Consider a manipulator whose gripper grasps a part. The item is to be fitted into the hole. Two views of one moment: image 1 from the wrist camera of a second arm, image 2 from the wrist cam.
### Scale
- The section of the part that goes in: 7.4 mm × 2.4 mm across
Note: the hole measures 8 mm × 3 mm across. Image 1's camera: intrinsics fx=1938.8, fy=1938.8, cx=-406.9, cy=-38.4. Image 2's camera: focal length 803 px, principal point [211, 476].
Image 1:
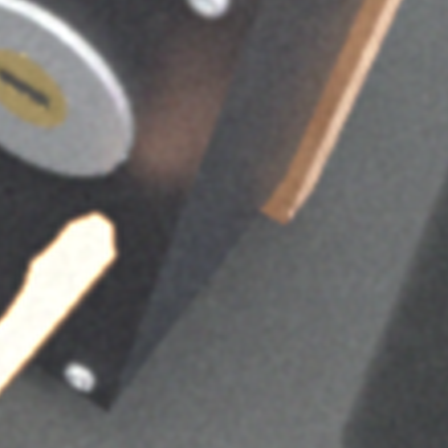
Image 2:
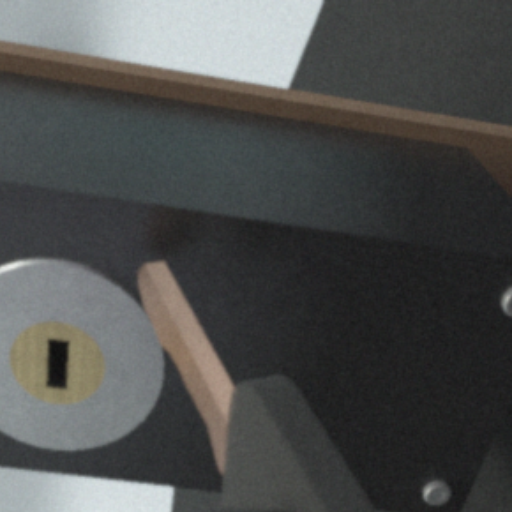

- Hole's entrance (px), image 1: [23, 88]
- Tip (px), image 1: [104, 224]
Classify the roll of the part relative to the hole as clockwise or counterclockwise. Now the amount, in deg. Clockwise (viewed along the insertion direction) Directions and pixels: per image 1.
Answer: 7° counterclockwise
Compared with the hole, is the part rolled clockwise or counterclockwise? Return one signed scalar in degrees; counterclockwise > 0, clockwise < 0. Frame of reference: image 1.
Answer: +7
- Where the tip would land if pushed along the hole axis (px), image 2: [149, 263]
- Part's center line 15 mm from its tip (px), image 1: [30, 311]
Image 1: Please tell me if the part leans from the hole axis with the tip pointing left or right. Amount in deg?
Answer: 1° right
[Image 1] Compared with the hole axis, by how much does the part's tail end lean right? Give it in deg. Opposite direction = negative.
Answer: -1
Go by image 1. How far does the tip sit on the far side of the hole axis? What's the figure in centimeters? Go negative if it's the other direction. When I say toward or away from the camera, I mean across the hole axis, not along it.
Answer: +0.71
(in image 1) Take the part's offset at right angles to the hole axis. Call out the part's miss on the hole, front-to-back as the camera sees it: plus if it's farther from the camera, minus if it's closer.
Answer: +7.1 mm
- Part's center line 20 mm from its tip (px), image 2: [197, 372]
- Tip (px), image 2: [147, 276]
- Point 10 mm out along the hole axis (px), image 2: [46, 402]
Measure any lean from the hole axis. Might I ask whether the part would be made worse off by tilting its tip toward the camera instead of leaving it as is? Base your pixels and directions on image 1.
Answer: Yes
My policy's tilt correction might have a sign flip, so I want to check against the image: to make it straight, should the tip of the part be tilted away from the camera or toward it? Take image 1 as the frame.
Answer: The tip should be tilted away from the camera.
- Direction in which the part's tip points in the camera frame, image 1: [0.67, -0.73, 0.11]
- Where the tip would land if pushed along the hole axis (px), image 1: [121, 203]
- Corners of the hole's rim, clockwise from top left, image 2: [47, 338], [69, 340], [66, 389], [46, 386]
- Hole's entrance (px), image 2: [57, 364]
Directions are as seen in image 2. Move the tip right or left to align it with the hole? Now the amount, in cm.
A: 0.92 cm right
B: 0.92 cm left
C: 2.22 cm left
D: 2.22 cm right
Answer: B
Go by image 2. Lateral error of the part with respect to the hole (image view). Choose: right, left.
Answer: Right
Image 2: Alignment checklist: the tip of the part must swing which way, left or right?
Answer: right
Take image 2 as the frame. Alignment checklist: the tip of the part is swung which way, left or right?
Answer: left
